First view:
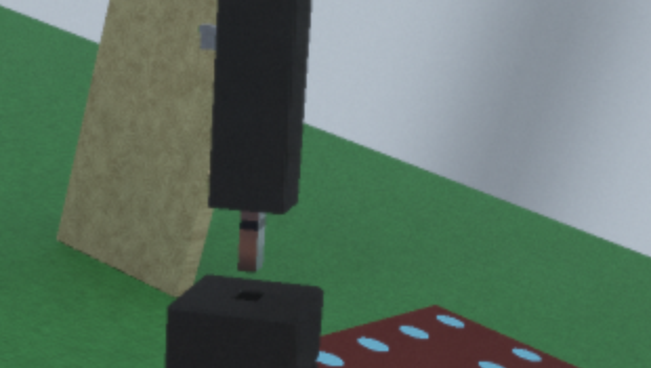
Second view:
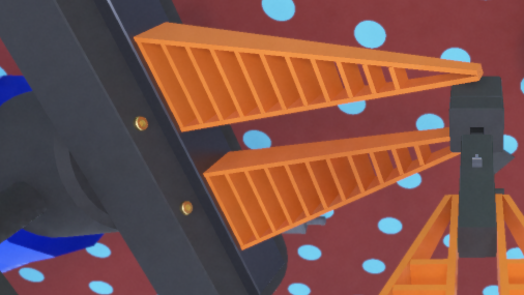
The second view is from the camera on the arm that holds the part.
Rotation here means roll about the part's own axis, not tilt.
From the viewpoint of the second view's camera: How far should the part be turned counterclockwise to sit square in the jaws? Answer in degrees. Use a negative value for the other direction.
0
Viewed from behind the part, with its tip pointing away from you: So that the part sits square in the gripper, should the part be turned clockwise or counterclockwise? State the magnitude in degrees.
0 deg
